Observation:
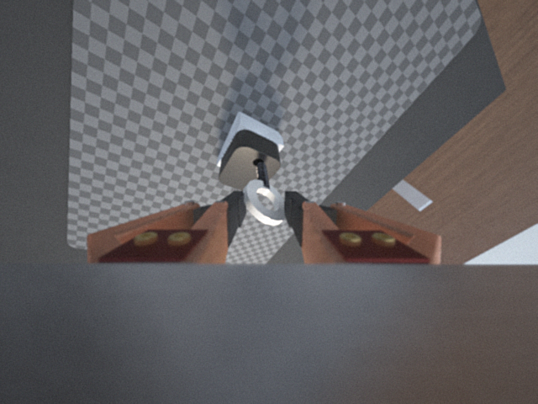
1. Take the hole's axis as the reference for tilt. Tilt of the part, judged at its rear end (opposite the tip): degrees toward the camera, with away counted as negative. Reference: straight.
8°

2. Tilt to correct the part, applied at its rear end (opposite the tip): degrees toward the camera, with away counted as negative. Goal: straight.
-8°

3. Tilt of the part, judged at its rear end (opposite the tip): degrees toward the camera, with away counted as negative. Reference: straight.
8°

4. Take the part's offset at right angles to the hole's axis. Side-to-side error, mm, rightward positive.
3.0 mm

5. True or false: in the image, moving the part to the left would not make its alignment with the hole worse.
True

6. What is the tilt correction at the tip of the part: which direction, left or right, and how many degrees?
Right, 3°

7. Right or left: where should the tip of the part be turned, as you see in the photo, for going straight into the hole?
right

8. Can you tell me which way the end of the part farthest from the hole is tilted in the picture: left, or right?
Right
